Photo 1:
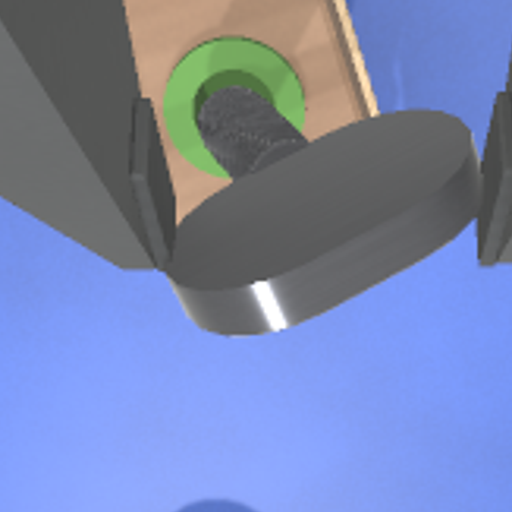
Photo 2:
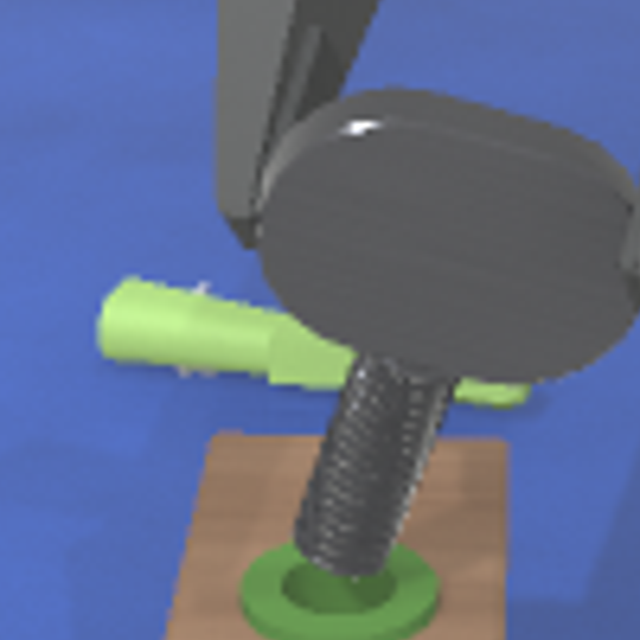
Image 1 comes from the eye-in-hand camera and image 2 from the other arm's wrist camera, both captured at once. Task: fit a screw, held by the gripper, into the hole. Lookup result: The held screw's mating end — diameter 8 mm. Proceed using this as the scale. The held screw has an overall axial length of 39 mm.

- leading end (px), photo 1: [233, 121]
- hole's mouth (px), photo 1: [234, 111]
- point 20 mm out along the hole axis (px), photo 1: [221, 169]
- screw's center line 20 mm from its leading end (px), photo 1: [292, 184]
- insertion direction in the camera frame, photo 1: [-0.02, -0.44, 0.90]
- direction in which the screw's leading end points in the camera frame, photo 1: [-0.34, -0.44, 0.83]
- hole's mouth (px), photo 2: [339, 584]
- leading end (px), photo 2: [339, 545]
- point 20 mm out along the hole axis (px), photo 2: [336, 352]
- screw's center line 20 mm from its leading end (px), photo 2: [417, 338]
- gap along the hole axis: 0.0036 m
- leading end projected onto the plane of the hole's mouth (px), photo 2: [340, 585]
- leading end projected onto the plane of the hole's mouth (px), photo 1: [235, 112]
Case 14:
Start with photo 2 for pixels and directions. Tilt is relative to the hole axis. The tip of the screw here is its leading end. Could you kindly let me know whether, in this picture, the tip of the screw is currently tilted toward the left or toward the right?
The tip is tilted toward the left.
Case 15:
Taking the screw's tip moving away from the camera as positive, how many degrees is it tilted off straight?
9°
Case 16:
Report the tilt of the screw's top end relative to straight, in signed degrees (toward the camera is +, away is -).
+9°
